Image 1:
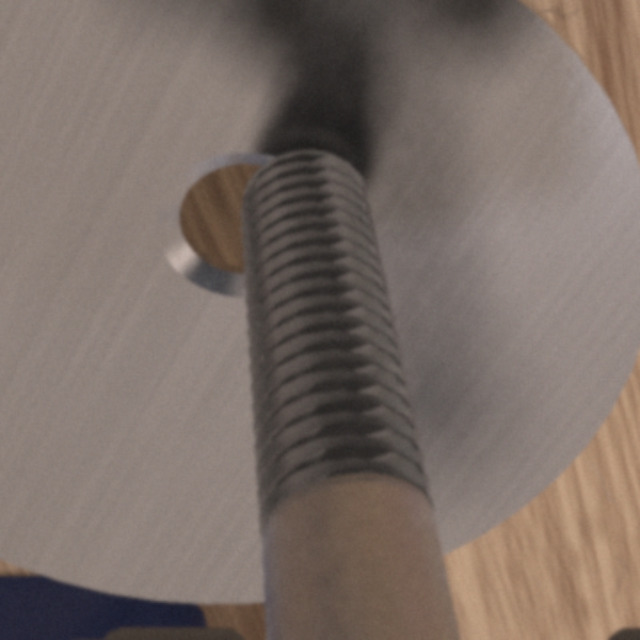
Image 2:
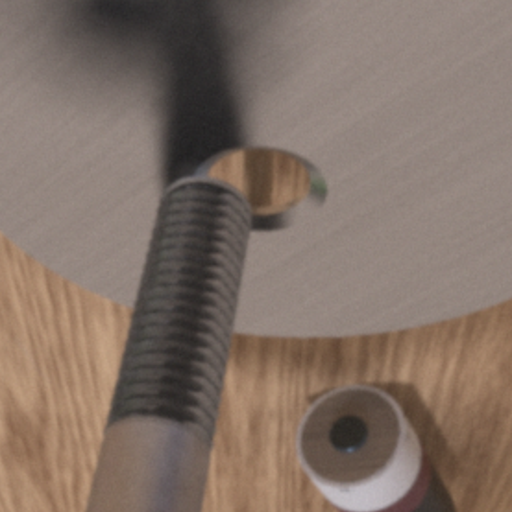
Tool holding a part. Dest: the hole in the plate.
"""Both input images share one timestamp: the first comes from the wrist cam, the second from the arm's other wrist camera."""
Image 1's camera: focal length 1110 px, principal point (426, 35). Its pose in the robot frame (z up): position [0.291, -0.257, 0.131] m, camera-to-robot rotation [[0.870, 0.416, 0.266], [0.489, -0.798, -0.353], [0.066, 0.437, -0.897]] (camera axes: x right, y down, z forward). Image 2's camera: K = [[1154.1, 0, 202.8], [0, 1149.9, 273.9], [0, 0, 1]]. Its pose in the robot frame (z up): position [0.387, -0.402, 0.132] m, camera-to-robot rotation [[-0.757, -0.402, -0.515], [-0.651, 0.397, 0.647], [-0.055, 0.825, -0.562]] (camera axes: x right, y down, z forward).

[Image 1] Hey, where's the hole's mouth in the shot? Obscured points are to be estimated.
(246, 227)

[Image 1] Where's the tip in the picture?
(304, 197)

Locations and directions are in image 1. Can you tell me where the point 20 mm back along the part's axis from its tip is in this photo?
(325, 357)

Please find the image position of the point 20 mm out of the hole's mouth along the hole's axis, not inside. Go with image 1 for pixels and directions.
(225, 376)

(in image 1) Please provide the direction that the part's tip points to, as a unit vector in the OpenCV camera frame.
[-0.18, -0.50, 0.85]

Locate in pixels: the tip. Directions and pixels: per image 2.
(206, 207)

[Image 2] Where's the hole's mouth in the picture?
(258, 190)

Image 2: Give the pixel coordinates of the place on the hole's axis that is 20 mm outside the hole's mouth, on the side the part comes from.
(253, 327)

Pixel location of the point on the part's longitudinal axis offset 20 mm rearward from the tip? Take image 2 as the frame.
(180, 331)

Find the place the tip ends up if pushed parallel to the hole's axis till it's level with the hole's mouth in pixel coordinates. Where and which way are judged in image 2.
(206, 201)

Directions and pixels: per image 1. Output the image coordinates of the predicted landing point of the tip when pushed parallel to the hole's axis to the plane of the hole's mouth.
(304, 192)

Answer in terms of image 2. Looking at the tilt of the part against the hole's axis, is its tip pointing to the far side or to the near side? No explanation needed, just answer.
Far side

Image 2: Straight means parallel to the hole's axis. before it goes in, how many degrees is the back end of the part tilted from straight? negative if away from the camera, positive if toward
+6°

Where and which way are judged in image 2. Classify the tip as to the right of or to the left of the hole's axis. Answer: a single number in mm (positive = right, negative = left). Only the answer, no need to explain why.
-6.4

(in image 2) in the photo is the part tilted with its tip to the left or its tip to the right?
right

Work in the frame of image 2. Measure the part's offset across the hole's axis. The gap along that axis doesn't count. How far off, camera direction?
2.7 mm too far from the camera.
